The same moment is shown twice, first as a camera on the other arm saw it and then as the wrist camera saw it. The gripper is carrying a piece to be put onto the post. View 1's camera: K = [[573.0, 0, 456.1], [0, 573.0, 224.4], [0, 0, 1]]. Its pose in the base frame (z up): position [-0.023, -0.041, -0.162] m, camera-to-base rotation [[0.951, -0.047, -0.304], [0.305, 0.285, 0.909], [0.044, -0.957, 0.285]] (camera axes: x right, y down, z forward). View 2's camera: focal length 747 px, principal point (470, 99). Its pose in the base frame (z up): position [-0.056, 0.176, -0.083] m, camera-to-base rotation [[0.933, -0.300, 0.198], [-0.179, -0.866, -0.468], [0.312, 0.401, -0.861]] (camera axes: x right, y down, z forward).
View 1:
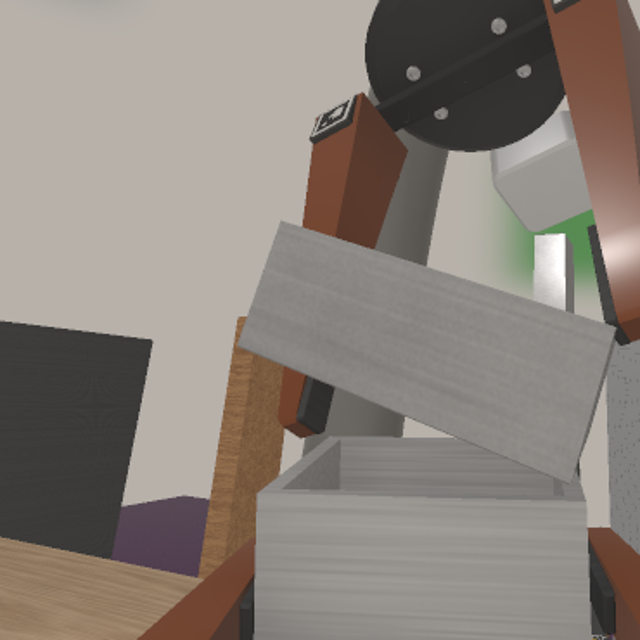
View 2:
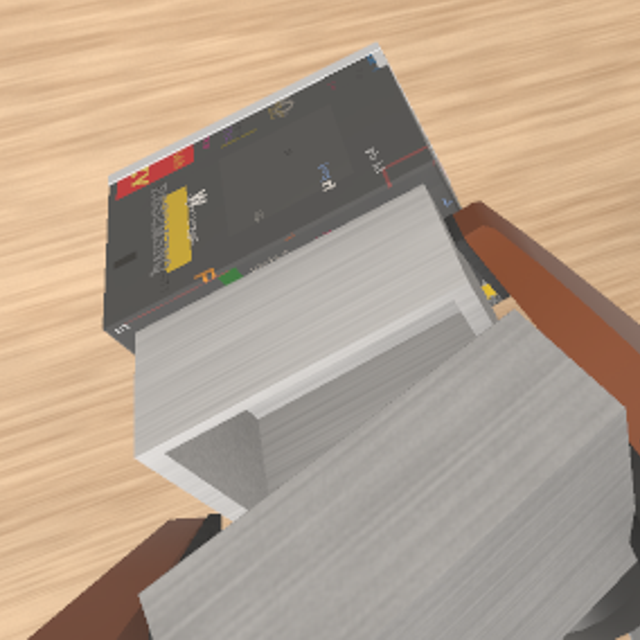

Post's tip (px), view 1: (433, 462)
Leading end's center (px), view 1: (429, 395)
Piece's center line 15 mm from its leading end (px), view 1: (453, 321)
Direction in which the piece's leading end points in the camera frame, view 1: [-0.30, 0.95, -0.09]
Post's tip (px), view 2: (356, 422)
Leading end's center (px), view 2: (385, 510)
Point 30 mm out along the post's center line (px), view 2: (405, 616)
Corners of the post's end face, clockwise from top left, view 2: (134, 458), (468, 281), (533, 393), (262, 541)
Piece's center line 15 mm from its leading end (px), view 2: (440, 591)
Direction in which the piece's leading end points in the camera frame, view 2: [-0.60, -0.37, 0.71]
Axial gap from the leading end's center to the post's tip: 13.8 mm
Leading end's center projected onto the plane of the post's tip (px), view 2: (365, 431)
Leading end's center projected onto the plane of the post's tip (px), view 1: (430, 468)
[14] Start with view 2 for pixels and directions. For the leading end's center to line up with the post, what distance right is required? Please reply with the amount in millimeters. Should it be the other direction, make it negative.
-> -0.9
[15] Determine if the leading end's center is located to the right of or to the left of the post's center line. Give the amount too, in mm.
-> Right, 0.9 mm
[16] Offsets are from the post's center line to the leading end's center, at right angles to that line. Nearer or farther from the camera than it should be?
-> farther
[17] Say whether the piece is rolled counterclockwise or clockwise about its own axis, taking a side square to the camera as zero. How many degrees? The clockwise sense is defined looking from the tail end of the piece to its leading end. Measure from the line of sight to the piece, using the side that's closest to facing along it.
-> Clockwise, 4°
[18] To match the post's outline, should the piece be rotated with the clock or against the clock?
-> against
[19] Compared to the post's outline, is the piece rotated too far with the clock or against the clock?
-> with
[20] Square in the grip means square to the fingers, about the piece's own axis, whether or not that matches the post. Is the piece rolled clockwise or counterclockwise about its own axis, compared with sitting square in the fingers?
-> Counterclockwise
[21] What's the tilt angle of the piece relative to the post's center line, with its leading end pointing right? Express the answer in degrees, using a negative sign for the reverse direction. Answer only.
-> -17
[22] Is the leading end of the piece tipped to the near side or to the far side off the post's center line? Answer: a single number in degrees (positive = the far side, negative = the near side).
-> 6
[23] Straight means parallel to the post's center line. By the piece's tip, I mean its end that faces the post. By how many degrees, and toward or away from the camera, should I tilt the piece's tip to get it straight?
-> 6 degrees, toward the camera.
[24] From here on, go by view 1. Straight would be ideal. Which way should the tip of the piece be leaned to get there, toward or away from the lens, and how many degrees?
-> Toward the lens, 2°
